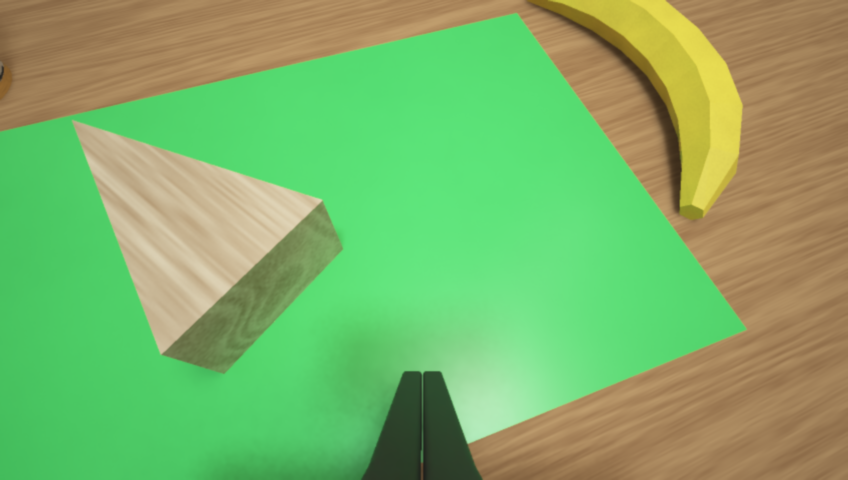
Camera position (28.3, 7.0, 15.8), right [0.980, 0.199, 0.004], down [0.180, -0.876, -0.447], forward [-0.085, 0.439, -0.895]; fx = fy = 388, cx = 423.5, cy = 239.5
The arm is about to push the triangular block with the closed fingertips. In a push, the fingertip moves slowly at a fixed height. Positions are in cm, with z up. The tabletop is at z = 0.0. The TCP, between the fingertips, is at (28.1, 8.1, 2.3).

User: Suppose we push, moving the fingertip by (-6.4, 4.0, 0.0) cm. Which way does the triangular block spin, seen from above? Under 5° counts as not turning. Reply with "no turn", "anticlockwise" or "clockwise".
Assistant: anticlockwise

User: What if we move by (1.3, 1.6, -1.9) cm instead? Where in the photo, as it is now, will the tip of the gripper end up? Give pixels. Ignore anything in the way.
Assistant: (462, 362)

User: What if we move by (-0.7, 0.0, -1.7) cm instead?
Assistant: (403, 393)

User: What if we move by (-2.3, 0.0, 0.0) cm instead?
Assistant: (353, 378)
